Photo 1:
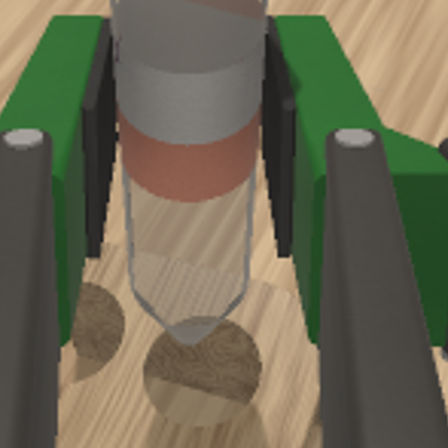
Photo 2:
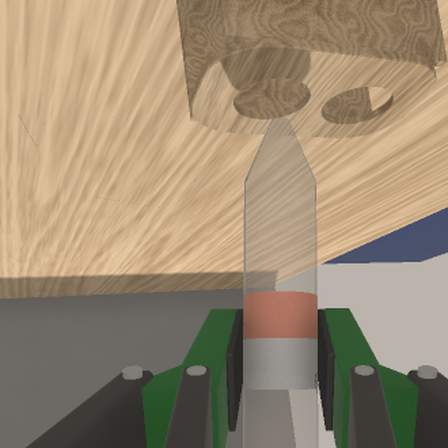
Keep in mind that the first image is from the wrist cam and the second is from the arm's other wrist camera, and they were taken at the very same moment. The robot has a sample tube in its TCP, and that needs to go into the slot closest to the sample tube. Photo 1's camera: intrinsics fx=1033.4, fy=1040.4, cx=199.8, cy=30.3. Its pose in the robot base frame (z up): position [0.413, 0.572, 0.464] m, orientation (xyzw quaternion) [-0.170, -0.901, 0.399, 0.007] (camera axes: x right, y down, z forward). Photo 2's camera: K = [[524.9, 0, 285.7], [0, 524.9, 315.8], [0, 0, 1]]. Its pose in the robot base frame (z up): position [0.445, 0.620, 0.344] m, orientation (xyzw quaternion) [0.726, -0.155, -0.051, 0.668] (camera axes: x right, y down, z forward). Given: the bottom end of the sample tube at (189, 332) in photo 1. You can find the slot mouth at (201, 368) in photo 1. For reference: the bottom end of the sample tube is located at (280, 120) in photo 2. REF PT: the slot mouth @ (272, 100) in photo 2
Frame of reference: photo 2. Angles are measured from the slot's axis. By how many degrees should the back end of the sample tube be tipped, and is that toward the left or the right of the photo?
8°, toward the right.
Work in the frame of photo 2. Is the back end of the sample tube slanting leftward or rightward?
It slants leftward.
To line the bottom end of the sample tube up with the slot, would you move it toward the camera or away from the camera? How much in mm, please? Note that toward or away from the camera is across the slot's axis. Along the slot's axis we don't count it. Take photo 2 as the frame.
6.6 mm toward
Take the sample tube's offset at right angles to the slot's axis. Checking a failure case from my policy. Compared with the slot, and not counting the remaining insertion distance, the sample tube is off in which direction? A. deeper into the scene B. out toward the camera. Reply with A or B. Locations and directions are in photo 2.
A
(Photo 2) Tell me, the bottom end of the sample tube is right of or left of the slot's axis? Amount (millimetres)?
1.9 mm right
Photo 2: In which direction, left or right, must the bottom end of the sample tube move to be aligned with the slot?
left
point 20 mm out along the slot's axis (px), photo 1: (190, 321)
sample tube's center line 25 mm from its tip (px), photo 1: (189, 268)
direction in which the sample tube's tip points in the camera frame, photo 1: [-0.01, 0.74, 0.67]
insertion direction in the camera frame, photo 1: [0.12, 0.72, 0.68]
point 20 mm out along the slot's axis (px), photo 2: (279, 155)
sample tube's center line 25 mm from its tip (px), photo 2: (280, 188)
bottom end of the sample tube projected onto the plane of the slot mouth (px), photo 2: (278, 108)
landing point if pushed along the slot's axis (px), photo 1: (191, 343)
